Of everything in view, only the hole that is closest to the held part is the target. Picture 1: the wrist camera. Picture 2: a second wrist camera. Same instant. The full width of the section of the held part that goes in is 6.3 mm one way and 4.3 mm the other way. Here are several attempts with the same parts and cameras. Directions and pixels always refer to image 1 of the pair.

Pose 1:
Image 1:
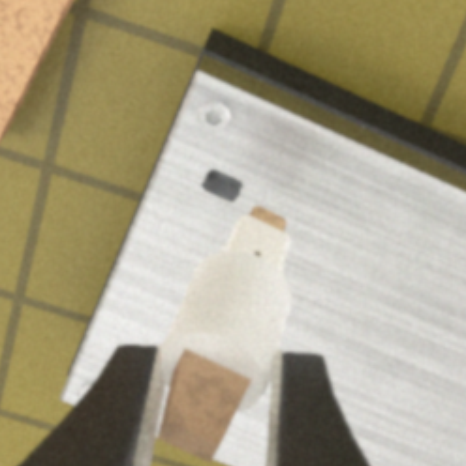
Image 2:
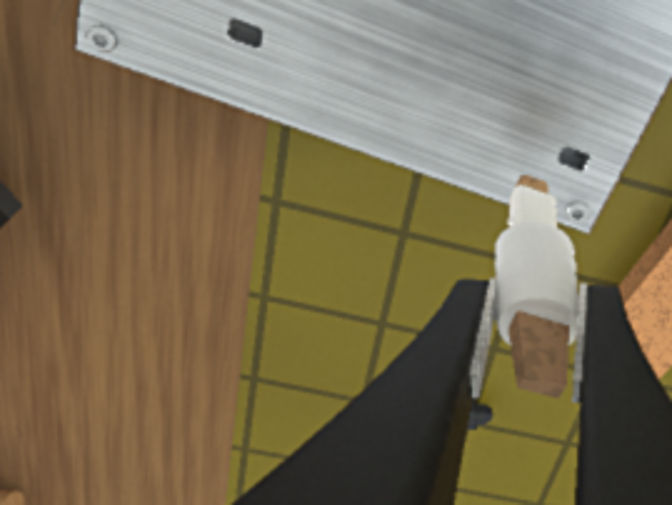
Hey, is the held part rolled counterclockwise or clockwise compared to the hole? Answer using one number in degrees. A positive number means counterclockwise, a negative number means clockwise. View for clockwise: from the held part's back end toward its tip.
-1

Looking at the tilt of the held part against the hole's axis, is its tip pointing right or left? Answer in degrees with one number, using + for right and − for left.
4

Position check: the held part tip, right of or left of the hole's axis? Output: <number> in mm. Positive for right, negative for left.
9

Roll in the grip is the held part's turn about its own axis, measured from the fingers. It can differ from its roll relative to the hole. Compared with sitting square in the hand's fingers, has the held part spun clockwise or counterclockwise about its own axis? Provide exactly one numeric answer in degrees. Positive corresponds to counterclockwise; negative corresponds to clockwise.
-23

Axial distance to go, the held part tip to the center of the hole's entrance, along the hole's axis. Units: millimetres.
11 mm

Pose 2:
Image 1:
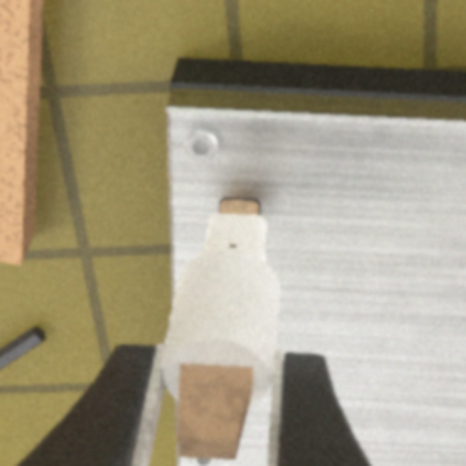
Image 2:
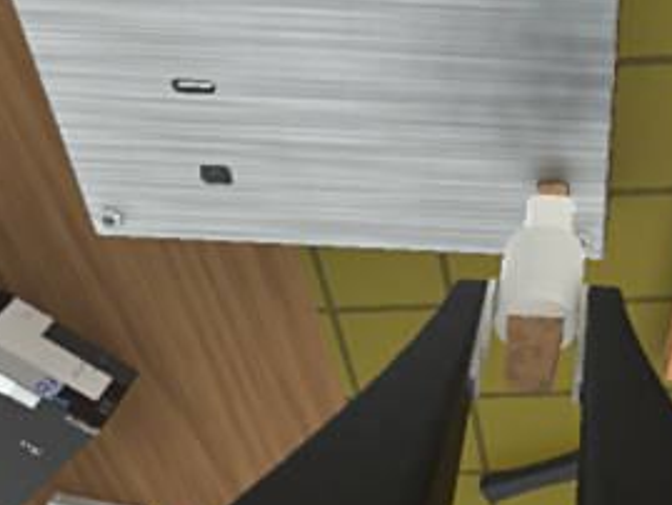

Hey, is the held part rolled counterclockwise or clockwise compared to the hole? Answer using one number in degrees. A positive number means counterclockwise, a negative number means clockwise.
0

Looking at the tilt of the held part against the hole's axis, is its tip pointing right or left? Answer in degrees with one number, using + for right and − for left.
0

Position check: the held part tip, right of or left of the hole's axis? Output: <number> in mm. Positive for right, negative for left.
0

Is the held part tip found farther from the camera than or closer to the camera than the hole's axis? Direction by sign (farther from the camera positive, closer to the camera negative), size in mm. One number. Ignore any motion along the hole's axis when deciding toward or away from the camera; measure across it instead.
0

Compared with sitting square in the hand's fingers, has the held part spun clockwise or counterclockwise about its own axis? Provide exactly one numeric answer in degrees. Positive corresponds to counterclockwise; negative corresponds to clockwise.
0

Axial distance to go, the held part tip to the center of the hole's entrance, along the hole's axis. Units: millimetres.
0 mm
